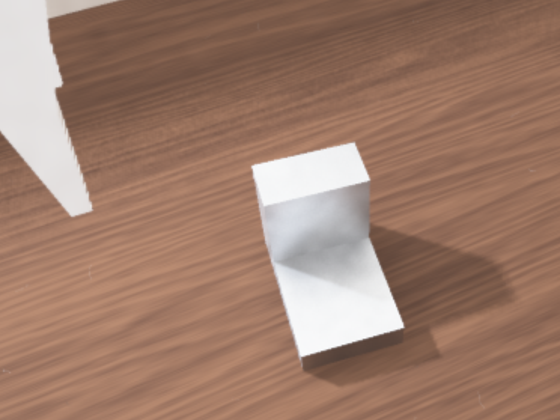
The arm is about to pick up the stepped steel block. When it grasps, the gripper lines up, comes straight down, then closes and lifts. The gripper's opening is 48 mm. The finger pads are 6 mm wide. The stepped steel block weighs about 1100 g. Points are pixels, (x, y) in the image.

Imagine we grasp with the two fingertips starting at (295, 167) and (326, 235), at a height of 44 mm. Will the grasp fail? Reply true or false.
false
